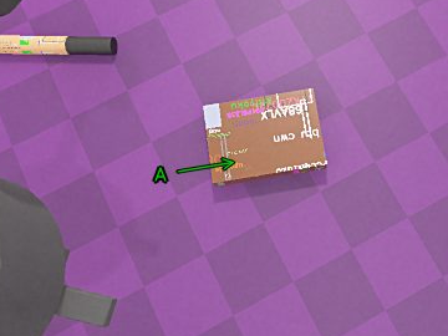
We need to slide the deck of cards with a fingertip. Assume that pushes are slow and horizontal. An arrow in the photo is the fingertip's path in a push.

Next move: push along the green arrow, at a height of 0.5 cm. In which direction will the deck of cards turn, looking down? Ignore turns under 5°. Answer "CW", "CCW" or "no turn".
CCW
